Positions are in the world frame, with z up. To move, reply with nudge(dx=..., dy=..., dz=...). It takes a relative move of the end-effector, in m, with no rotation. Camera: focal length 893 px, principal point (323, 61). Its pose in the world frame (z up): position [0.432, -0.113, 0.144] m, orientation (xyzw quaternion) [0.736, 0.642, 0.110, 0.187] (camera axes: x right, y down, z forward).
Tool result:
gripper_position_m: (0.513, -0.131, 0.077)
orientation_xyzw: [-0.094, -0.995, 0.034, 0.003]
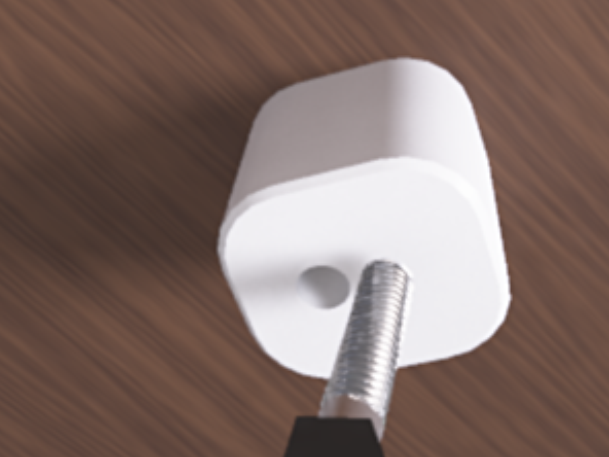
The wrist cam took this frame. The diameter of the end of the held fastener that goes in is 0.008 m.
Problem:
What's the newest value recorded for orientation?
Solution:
[-0.094, -0.995, 0.034, 0.003]

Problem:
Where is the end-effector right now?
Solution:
(0.513, -0.131, 0.077)
